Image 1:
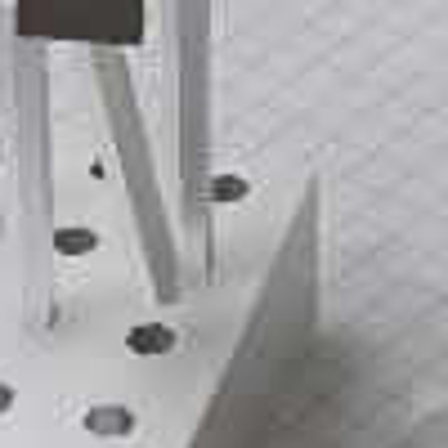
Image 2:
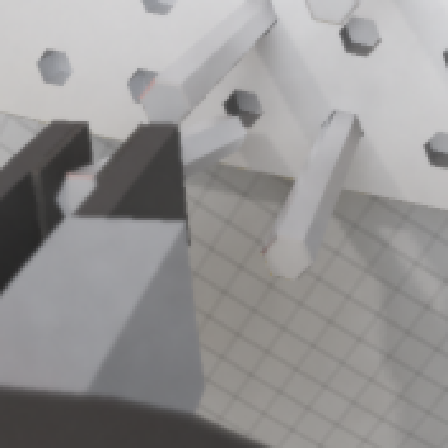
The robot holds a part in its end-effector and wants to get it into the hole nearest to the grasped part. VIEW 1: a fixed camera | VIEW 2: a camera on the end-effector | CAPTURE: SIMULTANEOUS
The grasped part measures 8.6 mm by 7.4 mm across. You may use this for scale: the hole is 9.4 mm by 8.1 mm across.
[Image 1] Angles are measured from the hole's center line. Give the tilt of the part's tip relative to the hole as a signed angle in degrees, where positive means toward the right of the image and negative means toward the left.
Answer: +11°

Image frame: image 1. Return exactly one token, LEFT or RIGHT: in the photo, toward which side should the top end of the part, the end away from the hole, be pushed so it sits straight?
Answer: RIGHT

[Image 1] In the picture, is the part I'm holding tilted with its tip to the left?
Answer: No

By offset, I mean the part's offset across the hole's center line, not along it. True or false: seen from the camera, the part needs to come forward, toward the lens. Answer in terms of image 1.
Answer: False

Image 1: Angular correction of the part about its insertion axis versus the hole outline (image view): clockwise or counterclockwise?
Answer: clockwise

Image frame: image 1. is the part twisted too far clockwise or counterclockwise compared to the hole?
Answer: counterclockwise

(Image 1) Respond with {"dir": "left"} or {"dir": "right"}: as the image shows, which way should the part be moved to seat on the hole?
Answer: {"dir": "left"}

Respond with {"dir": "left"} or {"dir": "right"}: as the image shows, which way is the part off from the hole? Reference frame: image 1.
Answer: {"dir": "right"}

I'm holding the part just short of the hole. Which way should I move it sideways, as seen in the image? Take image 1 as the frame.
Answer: Left.
